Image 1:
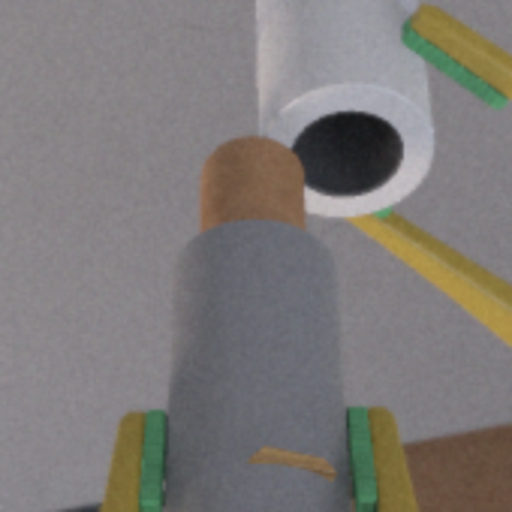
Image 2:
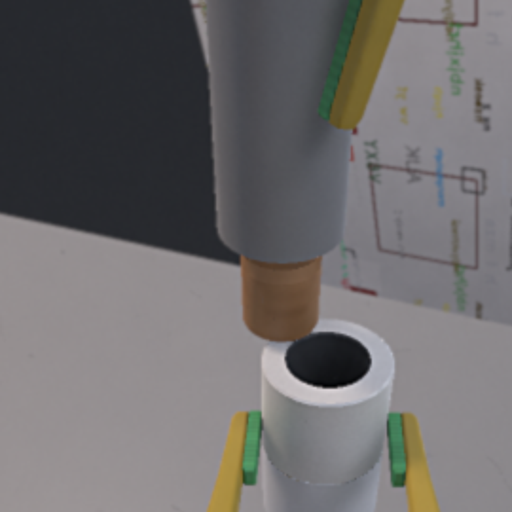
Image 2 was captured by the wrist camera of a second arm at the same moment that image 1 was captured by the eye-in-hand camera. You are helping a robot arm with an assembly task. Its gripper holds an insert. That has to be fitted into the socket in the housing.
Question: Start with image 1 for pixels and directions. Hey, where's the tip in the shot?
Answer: x=252, y=173

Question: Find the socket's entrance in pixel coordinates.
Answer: x=347, y=155

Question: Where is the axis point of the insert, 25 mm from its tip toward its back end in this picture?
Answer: x=254, y=311

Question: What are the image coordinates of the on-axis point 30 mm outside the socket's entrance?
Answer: x=359, y=323

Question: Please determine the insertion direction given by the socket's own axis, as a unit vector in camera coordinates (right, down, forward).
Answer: [-0.01, -0.84, 0.55]

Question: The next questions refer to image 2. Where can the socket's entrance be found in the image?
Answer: x=328, y=359

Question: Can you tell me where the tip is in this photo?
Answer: x=280, y=318

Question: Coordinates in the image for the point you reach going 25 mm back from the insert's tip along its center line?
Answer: x=281, y=196

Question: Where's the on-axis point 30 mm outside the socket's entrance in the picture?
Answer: x=337, y=208

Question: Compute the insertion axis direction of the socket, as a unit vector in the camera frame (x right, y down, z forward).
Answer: [-0.01, 0.67, 0.74]

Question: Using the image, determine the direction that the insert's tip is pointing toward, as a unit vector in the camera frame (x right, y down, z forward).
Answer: [-0.01, 0.67, 0.74]

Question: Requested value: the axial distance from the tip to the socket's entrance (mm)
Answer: 1.1

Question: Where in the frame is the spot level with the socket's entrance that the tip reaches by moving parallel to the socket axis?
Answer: x=280, y=323

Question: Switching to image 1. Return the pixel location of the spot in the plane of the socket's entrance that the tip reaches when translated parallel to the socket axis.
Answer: x=252, y=168

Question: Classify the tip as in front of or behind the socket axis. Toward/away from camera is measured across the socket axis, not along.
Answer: behind

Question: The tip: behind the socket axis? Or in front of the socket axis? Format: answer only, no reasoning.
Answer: behind

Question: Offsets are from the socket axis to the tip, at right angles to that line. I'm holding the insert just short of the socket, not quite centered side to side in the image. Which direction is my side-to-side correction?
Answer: Rightward.

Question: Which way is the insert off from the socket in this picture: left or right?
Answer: left

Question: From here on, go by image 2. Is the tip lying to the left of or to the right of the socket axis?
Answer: left
